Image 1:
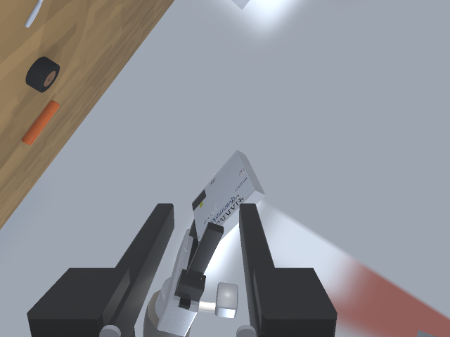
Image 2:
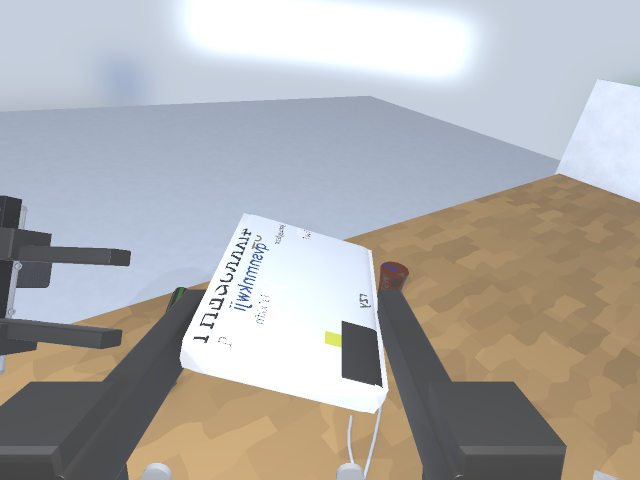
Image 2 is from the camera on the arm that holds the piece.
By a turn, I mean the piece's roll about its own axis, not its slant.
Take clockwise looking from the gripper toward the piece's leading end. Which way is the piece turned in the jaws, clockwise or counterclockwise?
clockwise

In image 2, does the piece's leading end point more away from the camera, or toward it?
away

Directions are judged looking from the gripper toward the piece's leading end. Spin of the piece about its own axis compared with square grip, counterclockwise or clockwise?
clockwise

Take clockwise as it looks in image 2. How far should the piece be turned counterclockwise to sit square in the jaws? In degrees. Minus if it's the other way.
+17
